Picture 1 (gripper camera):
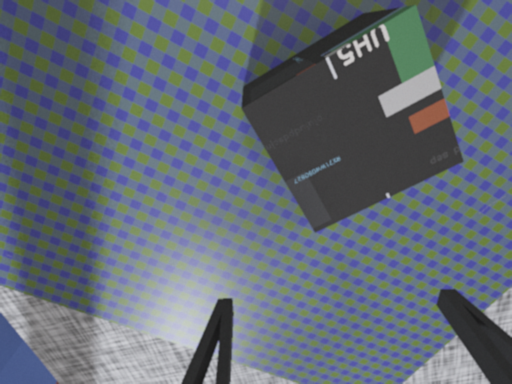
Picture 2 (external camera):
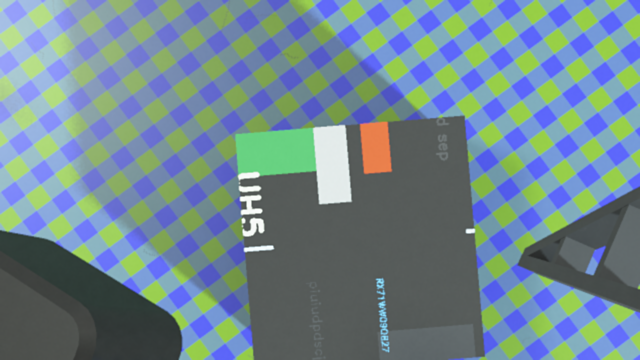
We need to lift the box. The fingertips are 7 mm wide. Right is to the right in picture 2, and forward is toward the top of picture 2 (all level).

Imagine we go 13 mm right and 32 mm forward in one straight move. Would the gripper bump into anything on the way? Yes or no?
No
